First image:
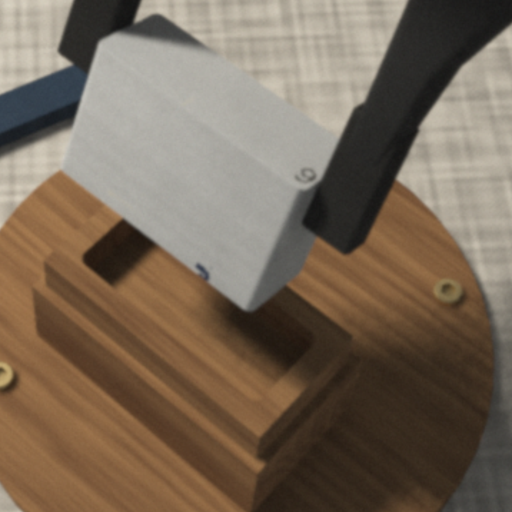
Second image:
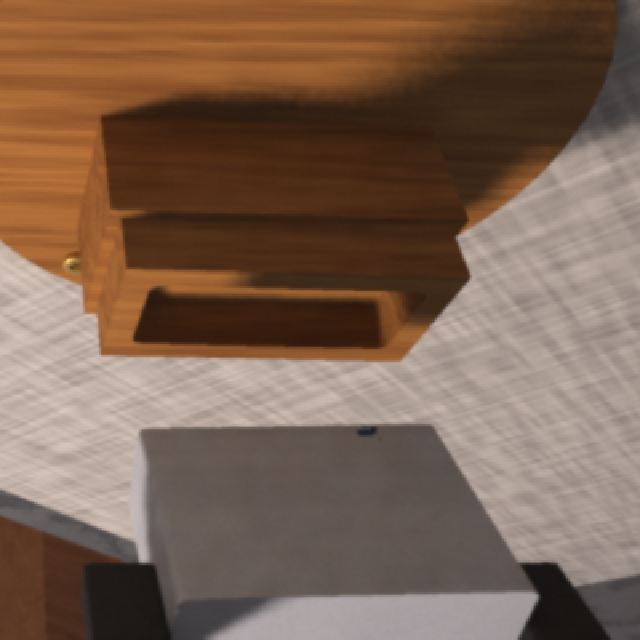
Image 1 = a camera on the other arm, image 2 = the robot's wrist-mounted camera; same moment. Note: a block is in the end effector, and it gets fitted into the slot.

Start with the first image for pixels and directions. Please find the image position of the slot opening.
[197, 297]

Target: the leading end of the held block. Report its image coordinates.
[180, 218]

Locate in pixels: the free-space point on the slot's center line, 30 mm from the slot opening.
[203, 214]

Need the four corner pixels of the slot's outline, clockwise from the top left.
[77, 258], [142, 200], [319, 337], [256, 404]

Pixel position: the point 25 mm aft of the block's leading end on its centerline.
[220, 113]

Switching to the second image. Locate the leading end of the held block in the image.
[277, 467]

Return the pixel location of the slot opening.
[274, 319]

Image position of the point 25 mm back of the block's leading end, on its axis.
[336, 613]

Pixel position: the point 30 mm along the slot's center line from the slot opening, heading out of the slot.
[313, 492]

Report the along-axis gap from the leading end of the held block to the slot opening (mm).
25.6 mm

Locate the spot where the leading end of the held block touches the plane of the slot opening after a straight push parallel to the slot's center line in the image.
[248, 322]

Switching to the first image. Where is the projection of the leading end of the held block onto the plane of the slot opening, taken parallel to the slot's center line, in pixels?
[176, 289]

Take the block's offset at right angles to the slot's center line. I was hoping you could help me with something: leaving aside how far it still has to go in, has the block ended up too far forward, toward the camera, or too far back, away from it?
back

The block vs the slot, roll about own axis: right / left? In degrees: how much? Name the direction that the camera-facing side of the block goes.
Right, 2 degrees

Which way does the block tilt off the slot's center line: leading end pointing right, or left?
Left

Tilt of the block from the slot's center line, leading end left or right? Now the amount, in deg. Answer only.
Left, 14 degrees

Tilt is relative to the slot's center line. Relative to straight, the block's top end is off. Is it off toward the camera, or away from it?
away

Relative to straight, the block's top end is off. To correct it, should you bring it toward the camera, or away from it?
toward
